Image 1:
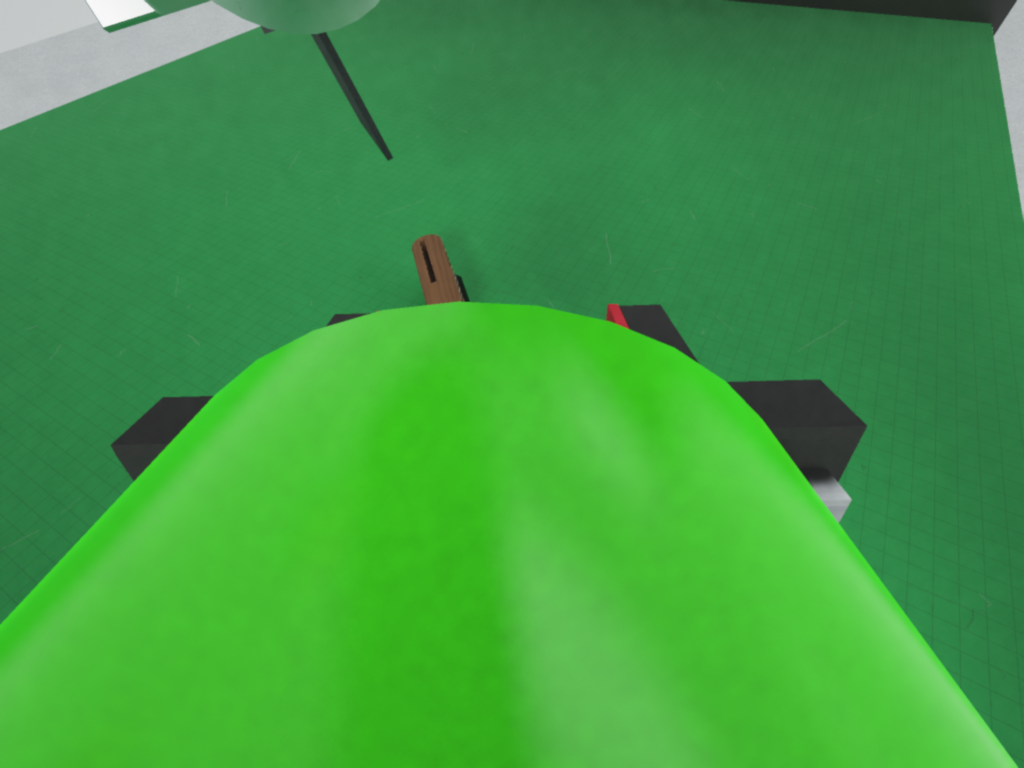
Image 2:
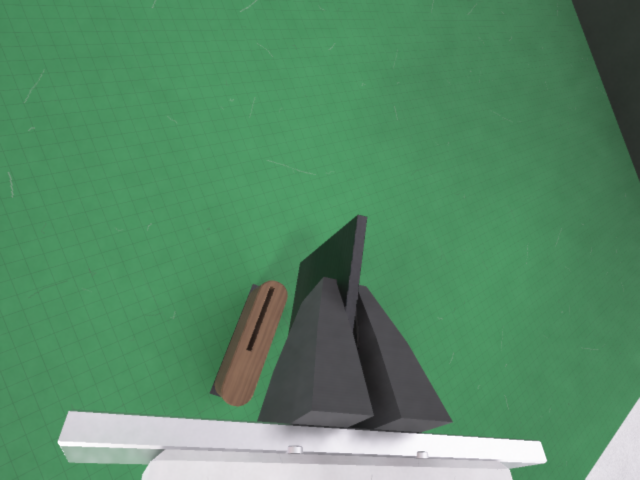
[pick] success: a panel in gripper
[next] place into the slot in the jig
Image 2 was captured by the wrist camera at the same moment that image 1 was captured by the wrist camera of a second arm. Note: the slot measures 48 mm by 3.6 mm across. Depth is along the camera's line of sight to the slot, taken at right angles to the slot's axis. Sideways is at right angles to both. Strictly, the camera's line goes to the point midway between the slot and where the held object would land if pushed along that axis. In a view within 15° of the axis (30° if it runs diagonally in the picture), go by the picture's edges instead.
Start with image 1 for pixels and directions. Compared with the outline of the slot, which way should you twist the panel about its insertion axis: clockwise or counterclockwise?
Twist it clockwise.
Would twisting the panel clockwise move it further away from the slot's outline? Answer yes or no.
No
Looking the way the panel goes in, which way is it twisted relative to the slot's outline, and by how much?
Counterclockwise, 11°
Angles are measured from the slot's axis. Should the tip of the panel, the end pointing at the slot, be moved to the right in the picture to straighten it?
No
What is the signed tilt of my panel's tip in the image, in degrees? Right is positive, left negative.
6°
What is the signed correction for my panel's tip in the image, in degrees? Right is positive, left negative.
-6°
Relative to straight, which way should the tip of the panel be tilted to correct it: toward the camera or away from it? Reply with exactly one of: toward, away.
toward
